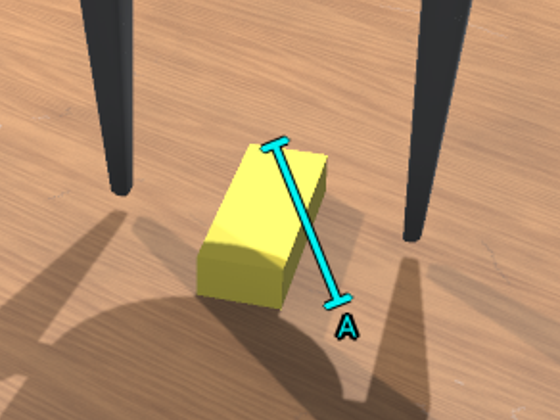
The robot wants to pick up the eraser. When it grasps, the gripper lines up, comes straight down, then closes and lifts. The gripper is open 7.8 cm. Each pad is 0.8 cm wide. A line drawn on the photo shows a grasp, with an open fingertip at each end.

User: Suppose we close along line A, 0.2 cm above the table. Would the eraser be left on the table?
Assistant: Yes
